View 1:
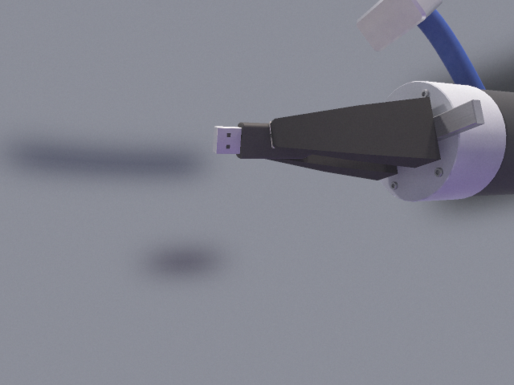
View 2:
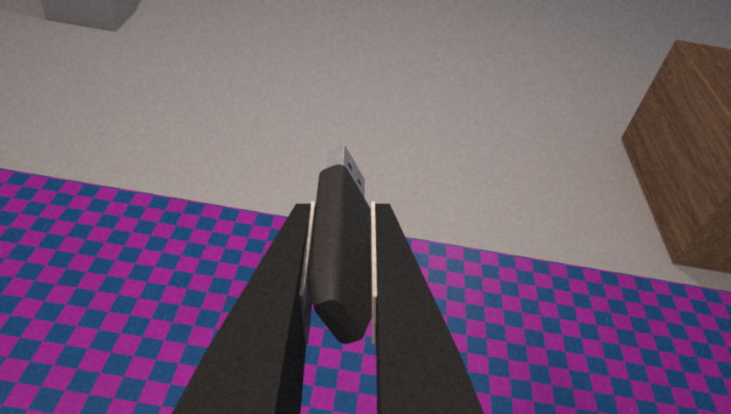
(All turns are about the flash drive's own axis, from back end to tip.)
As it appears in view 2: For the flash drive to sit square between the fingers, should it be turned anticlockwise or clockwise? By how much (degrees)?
25° clockwise
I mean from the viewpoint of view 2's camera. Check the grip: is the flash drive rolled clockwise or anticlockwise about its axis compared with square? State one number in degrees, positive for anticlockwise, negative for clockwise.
25
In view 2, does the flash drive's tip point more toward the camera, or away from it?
away
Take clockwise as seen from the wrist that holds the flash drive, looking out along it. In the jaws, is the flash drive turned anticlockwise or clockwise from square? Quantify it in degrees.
25° anticlockwise
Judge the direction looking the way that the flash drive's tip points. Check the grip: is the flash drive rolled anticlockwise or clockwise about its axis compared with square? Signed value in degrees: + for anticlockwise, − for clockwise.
25
